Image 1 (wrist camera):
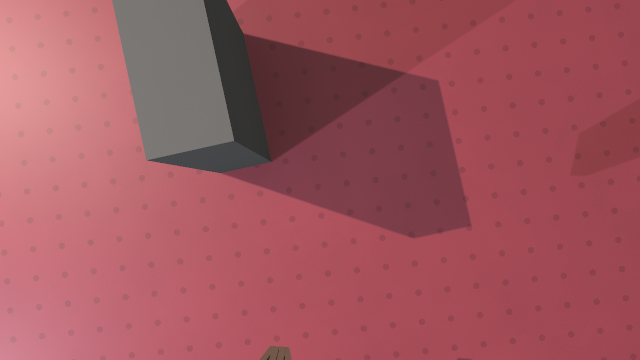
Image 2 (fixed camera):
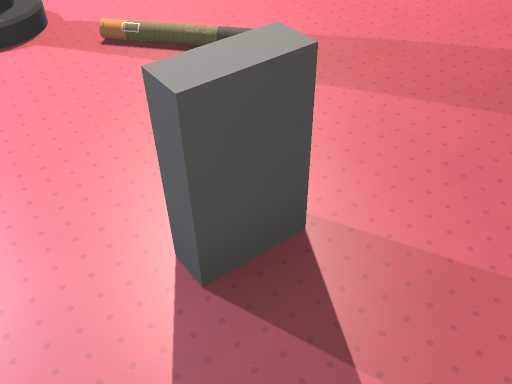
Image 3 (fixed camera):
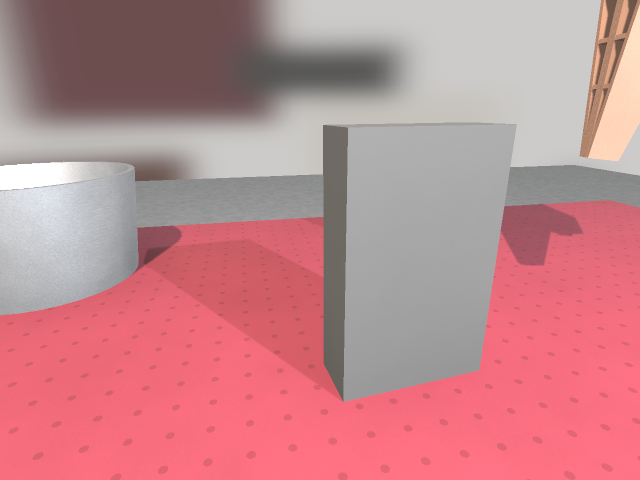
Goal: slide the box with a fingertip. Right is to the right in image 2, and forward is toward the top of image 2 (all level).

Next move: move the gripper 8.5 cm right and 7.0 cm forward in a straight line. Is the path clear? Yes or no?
No
